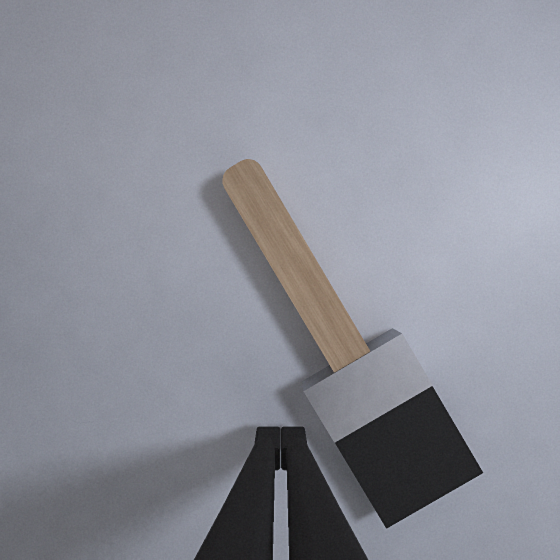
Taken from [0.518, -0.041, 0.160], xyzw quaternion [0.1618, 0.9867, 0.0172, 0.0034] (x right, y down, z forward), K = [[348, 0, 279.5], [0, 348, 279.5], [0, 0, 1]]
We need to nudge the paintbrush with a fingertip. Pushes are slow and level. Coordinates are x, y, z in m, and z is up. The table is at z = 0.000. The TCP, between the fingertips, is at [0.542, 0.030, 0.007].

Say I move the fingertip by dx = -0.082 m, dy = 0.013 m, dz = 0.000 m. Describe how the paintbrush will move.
It slides, and turns counterclockwise by about 35° (seen from above).
